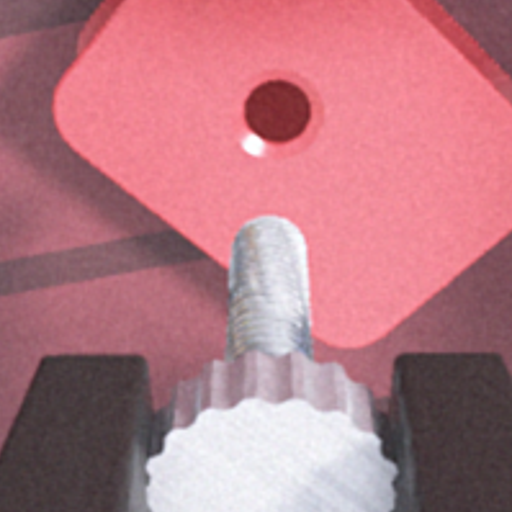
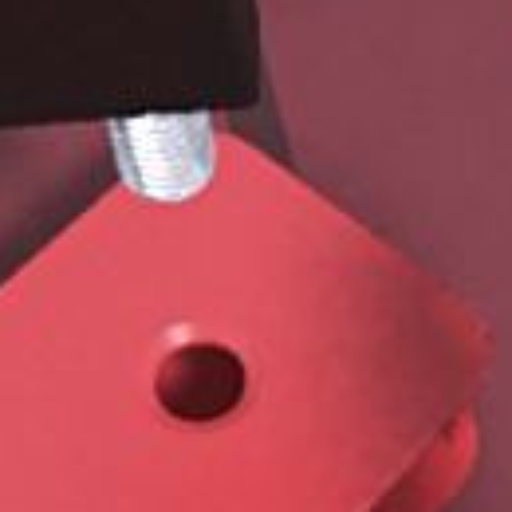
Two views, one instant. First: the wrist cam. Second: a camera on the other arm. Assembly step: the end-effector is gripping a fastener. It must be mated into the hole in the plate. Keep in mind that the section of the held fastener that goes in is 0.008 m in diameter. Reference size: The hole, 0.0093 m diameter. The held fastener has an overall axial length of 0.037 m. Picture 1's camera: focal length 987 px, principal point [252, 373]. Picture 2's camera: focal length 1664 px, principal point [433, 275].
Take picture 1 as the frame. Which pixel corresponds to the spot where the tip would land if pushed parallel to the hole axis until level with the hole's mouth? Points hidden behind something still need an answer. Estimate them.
[267, 115]
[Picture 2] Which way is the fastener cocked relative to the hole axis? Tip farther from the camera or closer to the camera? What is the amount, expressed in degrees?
0 deg
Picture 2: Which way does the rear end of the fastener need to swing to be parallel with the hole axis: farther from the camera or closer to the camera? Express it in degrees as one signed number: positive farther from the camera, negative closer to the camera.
0
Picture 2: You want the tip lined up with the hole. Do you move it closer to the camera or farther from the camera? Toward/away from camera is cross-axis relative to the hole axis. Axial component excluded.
Closer
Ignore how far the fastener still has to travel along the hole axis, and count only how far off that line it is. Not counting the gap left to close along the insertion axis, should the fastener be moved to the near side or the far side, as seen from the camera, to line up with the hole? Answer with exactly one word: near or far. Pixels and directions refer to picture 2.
near
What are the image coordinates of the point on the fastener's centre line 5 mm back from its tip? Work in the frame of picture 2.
[160, 127]
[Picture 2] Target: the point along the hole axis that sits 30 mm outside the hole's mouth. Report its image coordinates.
[172, 211]
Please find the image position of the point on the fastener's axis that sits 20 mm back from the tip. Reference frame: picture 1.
[269, 361]
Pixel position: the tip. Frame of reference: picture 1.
[267, 247]
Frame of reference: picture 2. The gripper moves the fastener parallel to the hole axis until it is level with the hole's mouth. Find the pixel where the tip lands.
[199, 364]
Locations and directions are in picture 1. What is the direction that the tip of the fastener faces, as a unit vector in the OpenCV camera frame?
[0.01, -0.60, 0.80]
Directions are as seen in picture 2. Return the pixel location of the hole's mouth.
[199, 376]
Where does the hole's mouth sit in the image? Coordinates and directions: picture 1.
[277, 115]
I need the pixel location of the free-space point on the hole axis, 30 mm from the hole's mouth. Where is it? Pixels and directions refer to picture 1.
[279, 223]
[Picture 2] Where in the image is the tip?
[166, 163]
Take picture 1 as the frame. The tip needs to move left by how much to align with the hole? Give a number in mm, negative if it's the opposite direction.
-1.3
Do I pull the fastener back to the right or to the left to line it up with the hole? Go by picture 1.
right
